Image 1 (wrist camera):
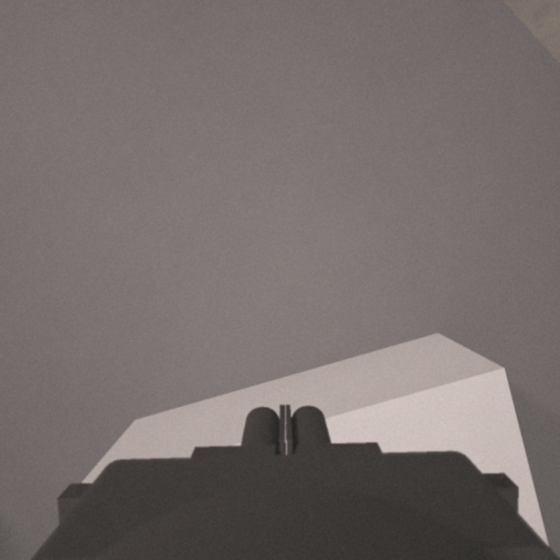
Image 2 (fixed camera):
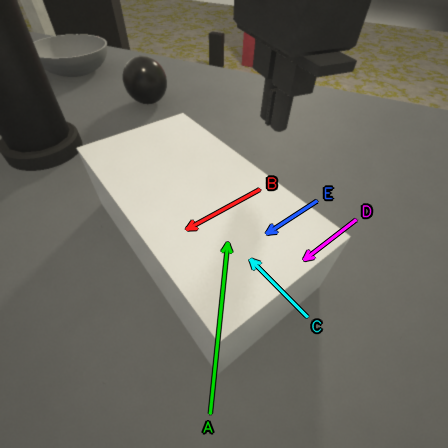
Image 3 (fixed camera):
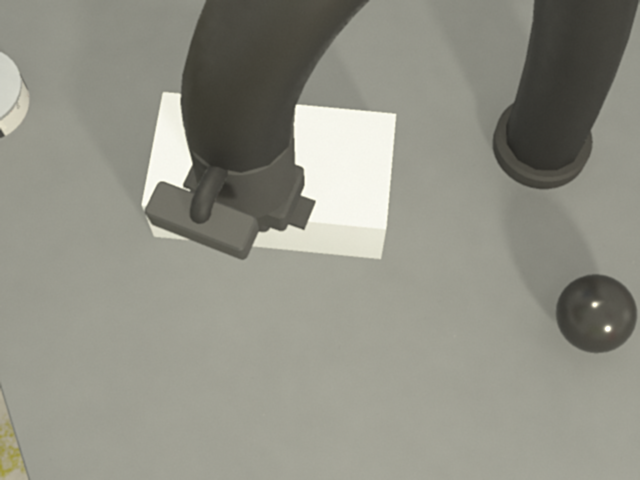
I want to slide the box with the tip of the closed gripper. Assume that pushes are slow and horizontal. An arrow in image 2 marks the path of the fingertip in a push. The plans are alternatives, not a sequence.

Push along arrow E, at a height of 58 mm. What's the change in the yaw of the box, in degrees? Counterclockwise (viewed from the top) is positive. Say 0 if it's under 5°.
-17

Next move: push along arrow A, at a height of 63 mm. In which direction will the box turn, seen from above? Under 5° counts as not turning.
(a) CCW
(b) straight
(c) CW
a
